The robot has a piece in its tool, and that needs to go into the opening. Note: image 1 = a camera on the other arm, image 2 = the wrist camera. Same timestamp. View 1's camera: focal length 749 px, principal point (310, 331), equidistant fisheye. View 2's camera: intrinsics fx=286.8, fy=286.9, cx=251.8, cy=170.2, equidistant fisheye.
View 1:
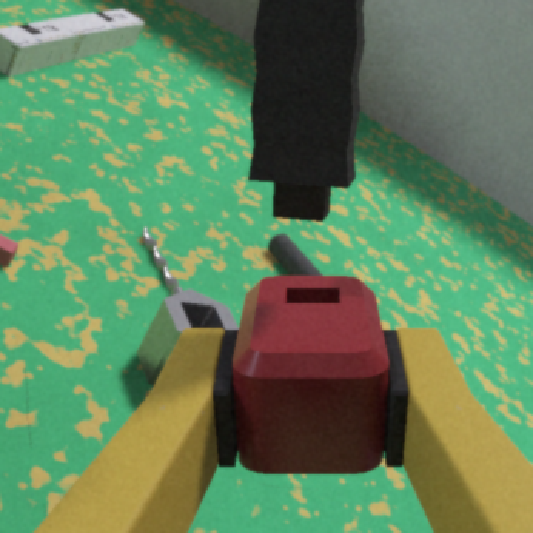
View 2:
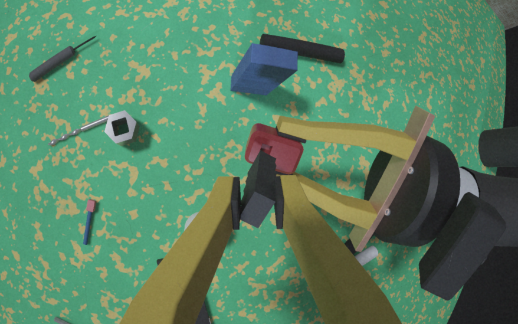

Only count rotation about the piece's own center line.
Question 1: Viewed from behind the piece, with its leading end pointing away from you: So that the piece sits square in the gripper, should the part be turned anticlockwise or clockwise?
anticlockwise
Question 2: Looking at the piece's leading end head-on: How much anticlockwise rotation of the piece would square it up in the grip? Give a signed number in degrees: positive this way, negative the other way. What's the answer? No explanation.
-29
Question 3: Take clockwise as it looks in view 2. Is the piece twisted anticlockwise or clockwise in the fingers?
clockwise
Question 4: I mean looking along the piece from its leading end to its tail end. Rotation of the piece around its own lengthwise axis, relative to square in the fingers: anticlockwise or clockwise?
anticlockwise
